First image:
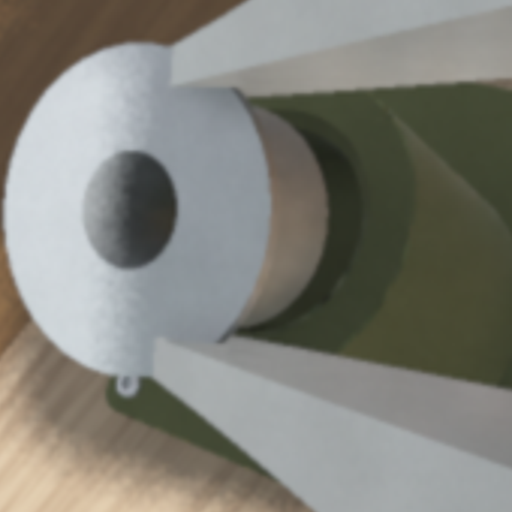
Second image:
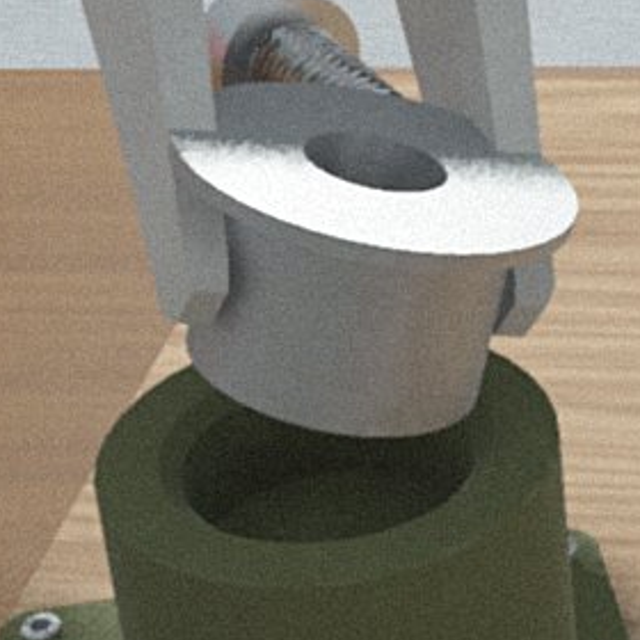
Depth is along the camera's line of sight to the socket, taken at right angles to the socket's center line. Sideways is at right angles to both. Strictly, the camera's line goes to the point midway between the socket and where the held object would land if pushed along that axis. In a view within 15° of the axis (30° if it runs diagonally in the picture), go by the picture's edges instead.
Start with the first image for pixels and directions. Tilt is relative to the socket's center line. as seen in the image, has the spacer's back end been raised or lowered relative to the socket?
it's been lowered.

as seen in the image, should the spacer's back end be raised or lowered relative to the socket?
it should be raised.

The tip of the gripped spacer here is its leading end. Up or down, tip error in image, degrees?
Up 16°

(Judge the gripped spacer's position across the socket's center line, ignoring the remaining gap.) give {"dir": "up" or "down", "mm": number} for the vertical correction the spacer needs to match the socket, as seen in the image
{"dir": "up", "mm": 1.3}

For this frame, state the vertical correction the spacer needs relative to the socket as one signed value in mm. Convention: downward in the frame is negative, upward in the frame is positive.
+1.3 mm

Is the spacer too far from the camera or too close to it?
Too close to the camera, by 1.9 mm.
